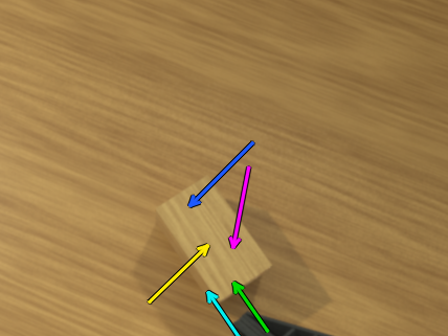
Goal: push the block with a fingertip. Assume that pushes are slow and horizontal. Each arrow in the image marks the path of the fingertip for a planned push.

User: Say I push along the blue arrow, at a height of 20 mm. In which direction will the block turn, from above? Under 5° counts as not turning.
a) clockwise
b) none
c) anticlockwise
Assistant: c
